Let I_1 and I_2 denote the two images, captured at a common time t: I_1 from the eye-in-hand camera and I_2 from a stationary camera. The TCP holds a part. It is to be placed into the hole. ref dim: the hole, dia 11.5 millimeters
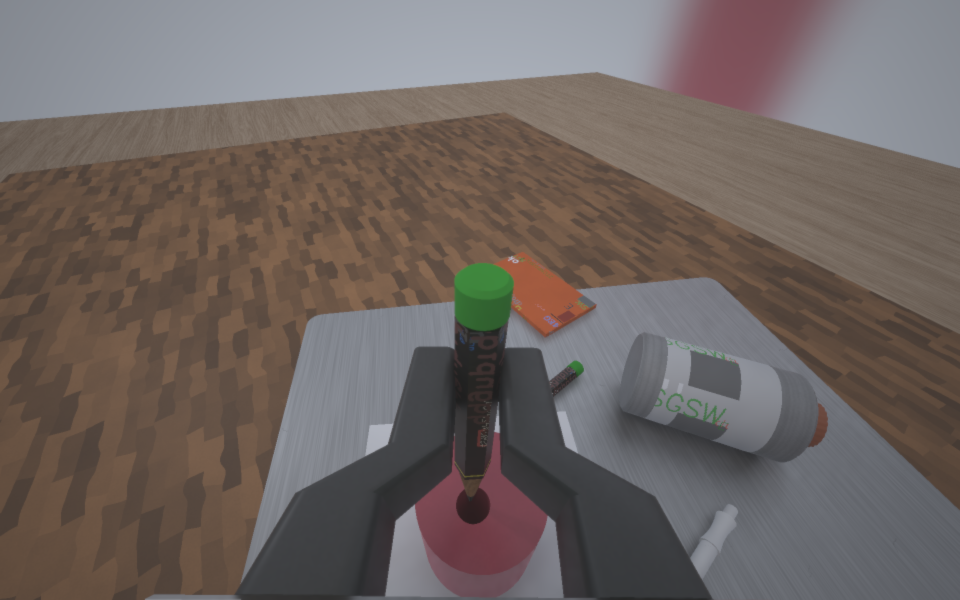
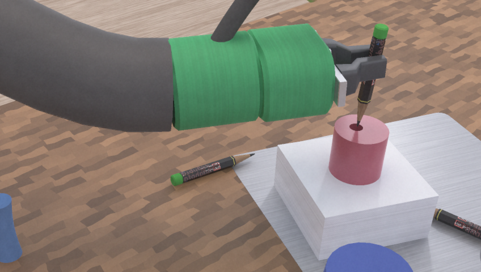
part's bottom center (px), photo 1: (470, 499)
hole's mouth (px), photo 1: (473, 504)
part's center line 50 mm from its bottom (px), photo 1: (475, 413)
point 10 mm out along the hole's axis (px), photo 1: (473, 493)
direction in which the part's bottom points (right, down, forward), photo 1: [-0.05, 0.78, 0.62]
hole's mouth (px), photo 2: (356, 127)
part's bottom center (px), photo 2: (357, 126)
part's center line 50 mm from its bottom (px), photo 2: (370, 73)
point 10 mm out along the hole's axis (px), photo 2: (357, 117)
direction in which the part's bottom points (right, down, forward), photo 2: [-0.11, 0.82, 0.56]
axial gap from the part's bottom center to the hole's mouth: 0.0002 m
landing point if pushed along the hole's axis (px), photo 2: (357, 126)
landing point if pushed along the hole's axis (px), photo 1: (470, 500)
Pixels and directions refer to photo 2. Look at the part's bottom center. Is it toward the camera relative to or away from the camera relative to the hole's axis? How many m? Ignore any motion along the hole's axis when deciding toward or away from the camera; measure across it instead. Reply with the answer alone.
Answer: away, 0.0015 m
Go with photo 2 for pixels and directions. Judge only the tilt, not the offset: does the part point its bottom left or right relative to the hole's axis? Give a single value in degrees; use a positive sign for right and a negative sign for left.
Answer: -3
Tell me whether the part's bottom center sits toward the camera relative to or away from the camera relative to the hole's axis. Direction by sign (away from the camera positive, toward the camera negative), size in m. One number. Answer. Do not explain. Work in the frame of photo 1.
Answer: +0.0014
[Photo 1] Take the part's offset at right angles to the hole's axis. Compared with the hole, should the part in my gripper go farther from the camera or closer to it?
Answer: It should go closer to the camera.
